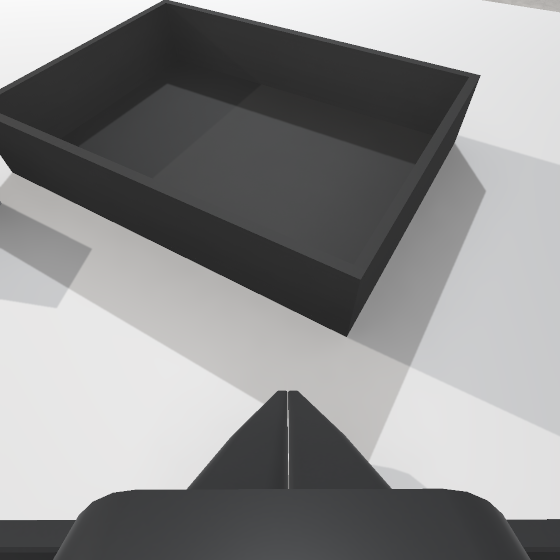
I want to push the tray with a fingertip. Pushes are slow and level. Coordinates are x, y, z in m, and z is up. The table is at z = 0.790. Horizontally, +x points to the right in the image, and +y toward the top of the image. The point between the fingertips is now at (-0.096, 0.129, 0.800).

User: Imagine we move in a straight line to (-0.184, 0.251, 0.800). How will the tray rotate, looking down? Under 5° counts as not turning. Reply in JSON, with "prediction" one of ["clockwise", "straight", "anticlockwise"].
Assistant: {"prediction": "clockwise"}

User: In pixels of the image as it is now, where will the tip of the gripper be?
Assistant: (99, 156)

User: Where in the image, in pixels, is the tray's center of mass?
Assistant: (235, 139)
